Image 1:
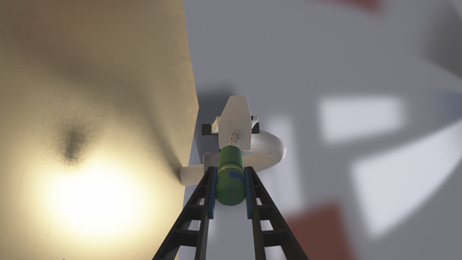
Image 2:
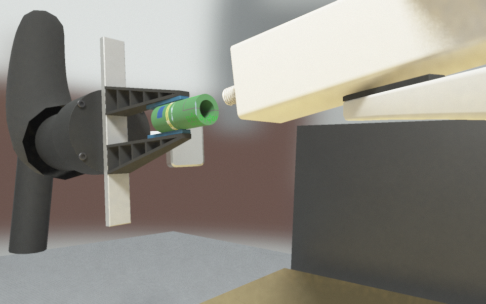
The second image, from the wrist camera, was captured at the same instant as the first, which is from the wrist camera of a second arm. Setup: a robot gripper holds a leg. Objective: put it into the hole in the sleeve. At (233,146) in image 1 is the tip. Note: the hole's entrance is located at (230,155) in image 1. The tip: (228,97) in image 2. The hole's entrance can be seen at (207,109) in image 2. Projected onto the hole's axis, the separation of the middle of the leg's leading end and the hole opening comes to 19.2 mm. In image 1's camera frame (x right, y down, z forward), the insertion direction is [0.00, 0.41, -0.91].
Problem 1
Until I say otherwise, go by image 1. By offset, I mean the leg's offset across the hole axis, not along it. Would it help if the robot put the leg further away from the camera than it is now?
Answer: No
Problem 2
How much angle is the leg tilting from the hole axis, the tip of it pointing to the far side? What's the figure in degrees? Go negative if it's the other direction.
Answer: 1
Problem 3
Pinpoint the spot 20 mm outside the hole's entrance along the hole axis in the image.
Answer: (230,141)
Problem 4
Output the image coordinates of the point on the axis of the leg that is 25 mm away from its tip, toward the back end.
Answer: (235,132)
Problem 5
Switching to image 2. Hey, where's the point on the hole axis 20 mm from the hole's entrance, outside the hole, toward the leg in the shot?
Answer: (236,102)
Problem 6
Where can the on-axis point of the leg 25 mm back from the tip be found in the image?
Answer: (272,81)
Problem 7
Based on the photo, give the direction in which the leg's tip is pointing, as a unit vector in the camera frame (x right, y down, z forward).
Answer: [-0.74, 0.15, 0.66]
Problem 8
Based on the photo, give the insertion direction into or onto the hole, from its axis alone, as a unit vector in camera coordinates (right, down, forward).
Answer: [-0.73, 0.07, 0.68]
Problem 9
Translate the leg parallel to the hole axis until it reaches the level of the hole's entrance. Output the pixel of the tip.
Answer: (200,104)
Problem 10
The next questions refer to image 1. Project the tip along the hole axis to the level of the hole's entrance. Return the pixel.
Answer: (233,159)
